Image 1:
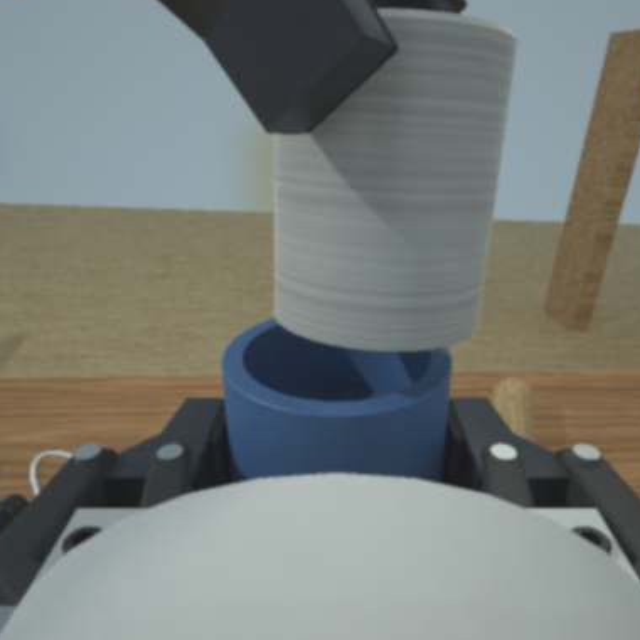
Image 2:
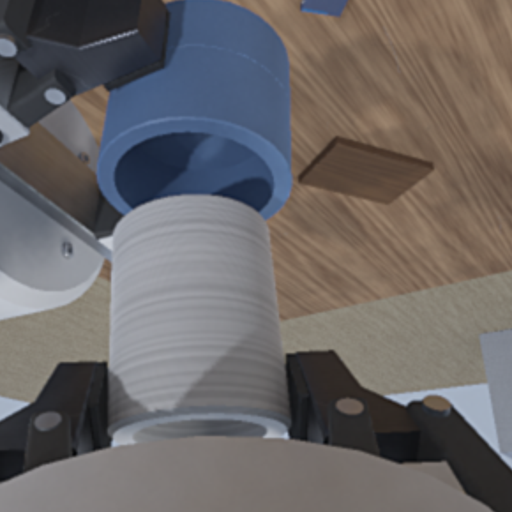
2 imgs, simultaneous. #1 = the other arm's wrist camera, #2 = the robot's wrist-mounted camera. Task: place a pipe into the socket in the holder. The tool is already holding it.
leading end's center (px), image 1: [375, 314]
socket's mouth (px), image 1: [336, 351]
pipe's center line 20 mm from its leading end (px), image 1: [382, 206]
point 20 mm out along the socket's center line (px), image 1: [336, 257]
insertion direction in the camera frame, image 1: [0.00, 0.91, 0.43]
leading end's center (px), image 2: [191, 240]
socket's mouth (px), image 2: [193, 186]
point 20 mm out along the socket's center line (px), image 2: [188, 259]
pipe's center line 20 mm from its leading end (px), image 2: [194, 315]
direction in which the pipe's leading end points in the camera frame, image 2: [-0.04, -0.89, 0.46]
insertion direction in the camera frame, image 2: [0.06, -0.89, 0.45]
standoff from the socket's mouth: 10.1 mm
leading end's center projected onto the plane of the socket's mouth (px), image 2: [193, 206]
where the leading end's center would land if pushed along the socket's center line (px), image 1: [373, 361]
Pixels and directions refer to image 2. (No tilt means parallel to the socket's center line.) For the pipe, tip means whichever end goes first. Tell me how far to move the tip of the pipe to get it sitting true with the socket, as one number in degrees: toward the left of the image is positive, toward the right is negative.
-6°
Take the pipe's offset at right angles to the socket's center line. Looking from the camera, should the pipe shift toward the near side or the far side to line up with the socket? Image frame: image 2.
Near side
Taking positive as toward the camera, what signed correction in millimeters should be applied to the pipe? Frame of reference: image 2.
+8.4 mm
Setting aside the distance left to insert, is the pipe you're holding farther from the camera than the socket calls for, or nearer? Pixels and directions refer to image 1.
Nearer
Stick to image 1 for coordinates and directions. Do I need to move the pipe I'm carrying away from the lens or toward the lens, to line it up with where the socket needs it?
I need to move it away from the lens.
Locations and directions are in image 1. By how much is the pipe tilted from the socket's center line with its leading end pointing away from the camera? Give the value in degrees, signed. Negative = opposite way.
-5
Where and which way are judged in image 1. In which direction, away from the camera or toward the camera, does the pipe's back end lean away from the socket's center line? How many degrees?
away, 5°
